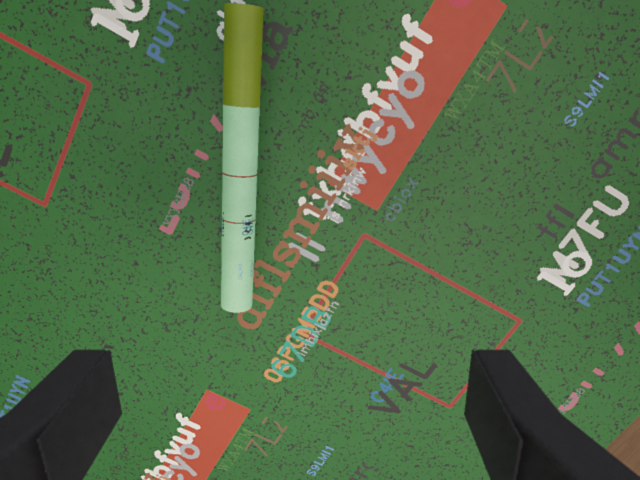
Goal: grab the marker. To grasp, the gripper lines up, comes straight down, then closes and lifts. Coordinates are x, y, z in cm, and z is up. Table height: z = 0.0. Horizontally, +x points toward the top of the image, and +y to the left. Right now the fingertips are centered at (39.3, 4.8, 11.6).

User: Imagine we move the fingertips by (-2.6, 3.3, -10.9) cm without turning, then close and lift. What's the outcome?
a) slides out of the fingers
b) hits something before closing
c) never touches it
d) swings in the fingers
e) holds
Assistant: e

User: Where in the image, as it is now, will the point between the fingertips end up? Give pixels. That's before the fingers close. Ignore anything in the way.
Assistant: (244, 291)

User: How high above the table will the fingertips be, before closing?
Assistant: 0.7 cm
